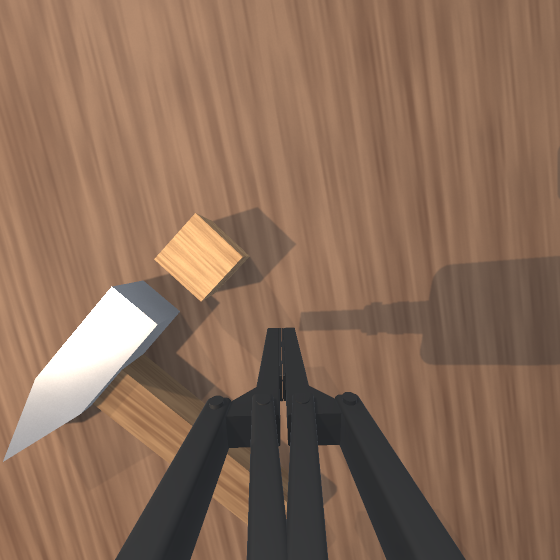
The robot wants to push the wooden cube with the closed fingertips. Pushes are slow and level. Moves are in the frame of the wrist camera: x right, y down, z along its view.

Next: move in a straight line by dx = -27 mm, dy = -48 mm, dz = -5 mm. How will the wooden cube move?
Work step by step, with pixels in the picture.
The push goes from (281, 337) to (231, 251).
In the picture, it goes mostly up.
The center of mass is at (207, 257).
The push's line passes right of the center of mass.
Pushing up, right of the center of mass, turns it counterclockwise.
Answer: It slides, and turns counterclockwise by about 35° (seen from above).
